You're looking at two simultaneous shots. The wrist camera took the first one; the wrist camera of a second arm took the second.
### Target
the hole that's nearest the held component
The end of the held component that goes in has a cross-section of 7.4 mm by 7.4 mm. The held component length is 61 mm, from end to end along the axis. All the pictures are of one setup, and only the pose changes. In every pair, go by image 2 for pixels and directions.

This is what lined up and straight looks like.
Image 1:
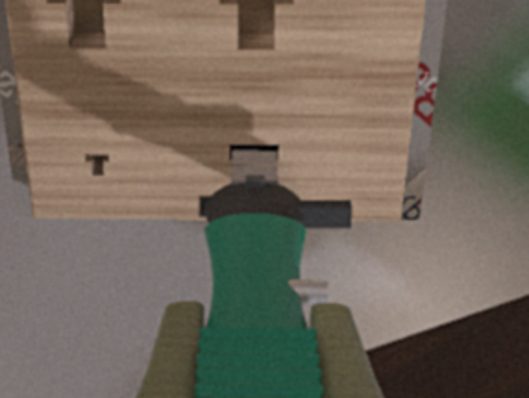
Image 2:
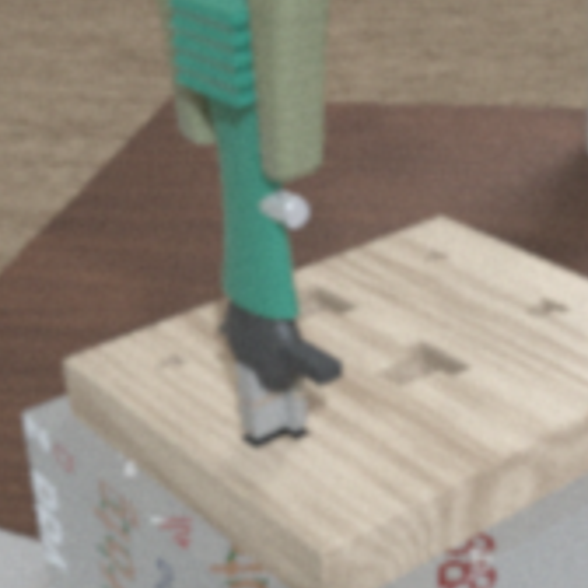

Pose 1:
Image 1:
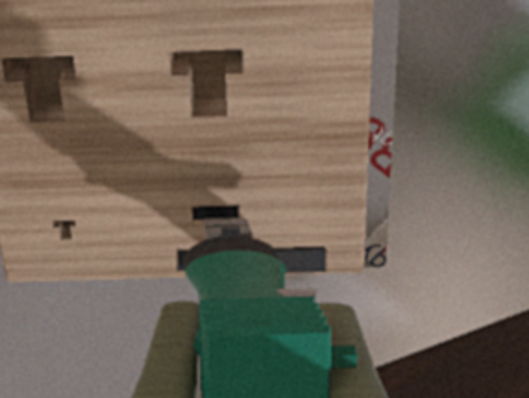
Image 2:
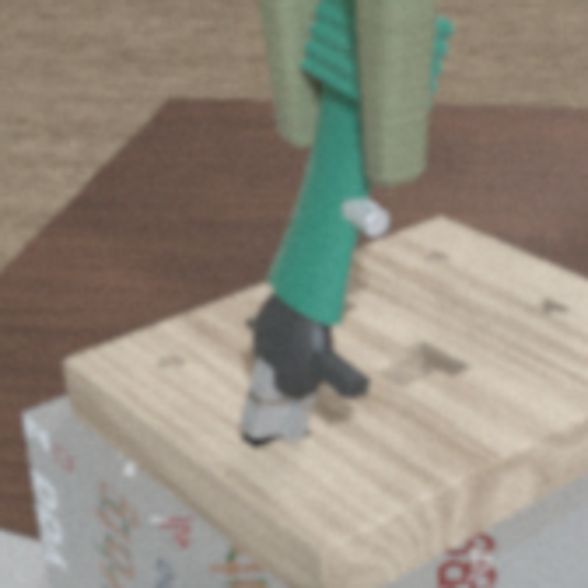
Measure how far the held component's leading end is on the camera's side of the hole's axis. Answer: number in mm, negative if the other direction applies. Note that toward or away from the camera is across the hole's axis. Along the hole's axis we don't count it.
+2.2

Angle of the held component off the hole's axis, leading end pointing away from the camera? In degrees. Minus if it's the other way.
-5

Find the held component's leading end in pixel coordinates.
(266, 430)

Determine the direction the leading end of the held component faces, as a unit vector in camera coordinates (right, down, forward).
[-0.27, 0.93, 0.26]

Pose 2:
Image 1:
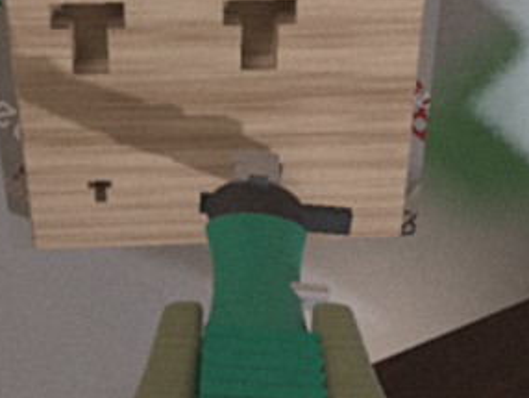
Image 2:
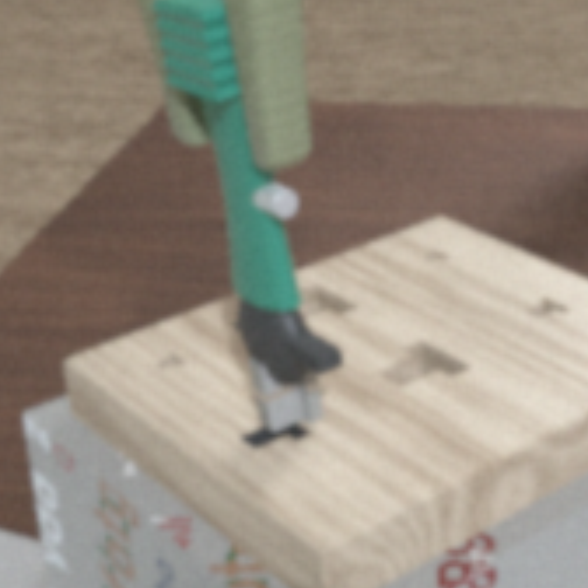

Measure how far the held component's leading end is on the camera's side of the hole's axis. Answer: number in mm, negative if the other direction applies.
-2.4

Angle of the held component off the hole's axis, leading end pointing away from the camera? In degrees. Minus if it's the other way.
-3

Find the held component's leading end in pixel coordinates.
(288, 419)

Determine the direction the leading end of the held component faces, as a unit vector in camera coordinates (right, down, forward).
[0.14, 0.93, 0.33]

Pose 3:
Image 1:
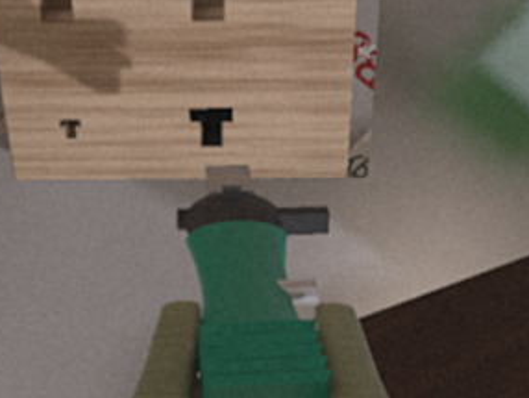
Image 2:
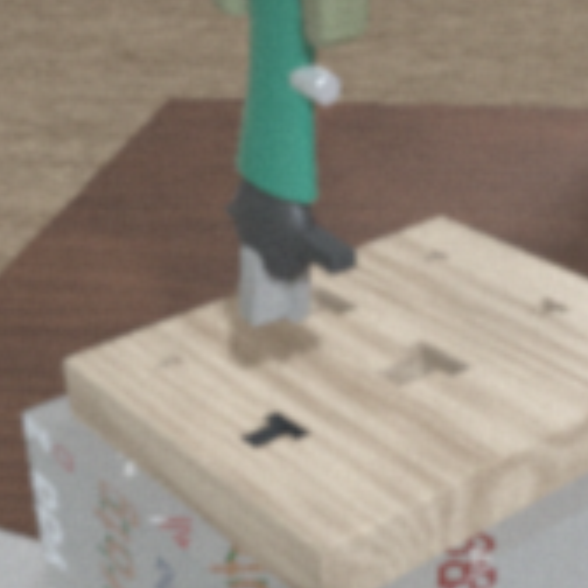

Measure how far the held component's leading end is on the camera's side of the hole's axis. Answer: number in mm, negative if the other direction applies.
+3.2

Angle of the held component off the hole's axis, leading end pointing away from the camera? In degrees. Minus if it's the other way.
+2

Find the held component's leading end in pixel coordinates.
(269, 314)

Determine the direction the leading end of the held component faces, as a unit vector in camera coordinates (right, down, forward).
[-0.06, 0.91, 0.40]

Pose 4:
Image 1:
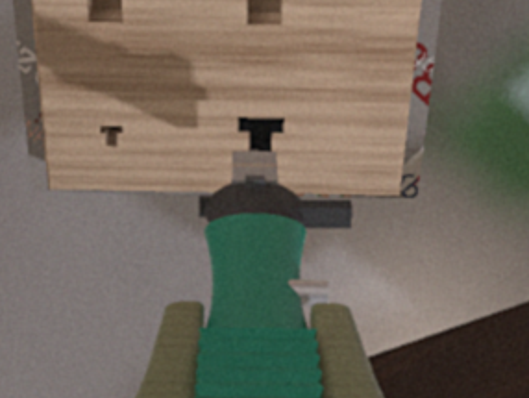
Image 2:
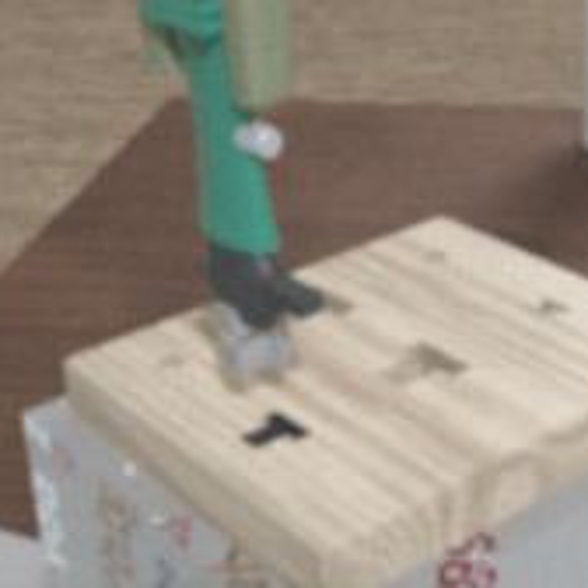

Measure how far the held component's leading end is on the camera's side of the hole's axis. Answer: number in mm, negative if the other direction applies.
-0.6

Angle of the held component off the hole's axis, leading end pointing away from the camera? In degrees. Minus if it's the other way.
+1

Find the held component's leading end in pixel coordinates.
(255, 362)

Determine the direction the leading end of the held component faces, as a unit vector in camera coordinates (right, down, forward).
[0.08, 0.91, 0.40]
